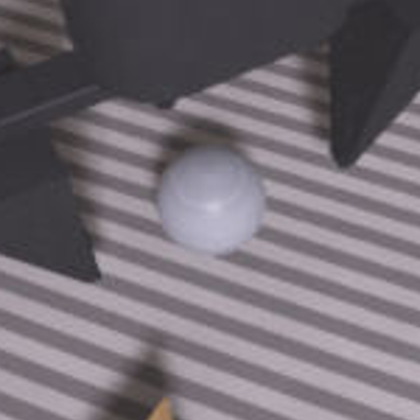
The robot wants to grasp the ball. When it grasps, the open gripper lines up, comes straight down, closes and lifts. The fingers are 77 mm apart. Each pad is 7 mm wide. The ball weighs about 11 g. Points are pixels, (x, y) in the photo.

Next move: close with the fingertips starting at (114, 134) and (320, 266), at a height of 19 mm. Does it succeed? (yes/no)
yes
